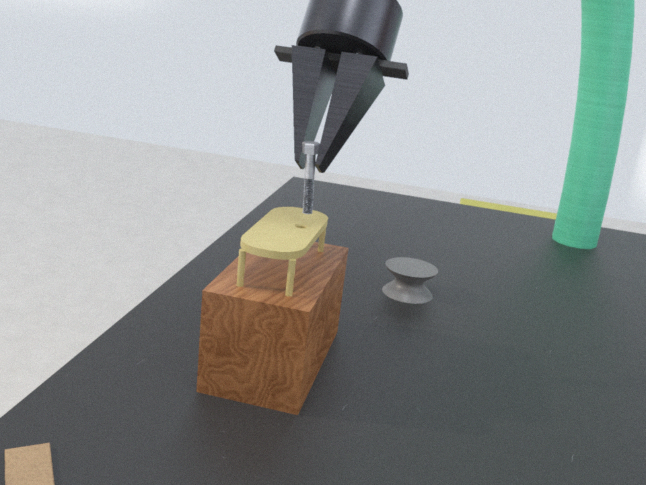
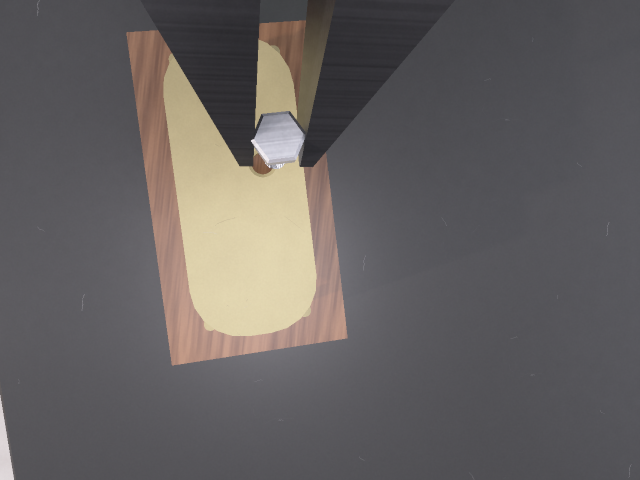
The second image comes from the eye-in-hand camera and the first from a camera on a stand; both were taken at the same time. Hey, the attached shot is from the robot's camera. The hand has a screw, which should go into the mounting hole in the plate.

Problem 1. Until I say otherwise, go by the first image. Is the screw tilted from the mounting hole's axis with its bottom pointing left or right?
right
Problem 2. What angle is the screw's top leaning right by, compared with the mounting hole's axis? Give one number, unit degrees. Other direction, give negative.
-3
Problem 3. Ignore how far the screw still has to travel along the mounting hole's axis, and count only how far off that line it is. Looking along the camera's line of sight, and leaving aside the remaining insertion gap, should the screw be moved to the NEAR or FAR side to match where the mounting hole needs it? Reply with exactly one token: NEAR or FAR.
FAR
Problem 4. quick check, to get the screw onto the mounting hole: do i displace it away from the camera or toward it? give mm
away from the camera, 1 mm
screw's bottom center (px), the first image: (307,213)
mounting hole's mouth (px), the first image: (301,226)
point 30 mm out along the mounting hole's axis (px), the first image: (305,188)
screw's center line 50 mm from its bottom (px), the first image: (311,149)
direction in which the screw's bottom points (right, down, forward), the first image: [-0.06, 0.94, 0.32]
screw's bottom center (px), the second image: (275,158)
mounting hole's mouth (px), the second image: (262,162)
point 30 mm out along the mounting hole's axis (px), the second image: (266,153)
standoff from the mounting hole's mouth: 11 mm
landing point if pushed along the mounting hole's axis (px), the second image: (273,161)
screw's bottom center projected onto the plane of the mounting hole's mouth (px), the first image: (305,226)
